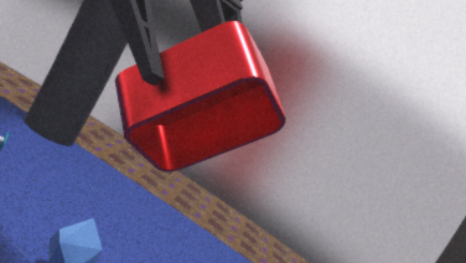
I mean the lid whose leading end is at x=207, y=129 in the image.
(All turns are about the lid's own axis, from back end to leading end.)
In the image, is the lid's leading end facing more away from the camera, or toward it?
Toward

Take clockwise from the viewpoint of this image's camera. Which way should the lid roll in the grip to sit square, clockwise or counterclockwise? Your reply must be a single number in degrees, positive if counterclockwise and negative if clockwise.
19

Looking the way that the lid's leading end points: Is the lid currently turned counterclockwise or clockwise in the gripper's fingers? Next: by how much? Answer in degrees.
19° counterclockwise

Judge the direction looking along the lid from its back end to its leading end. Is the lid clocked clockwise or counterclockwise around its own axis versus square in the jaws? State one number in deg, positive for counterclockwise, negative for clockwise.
19

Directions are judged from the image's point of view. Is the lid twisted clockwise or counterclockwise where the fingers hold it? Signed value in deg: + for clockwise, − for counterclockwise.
19
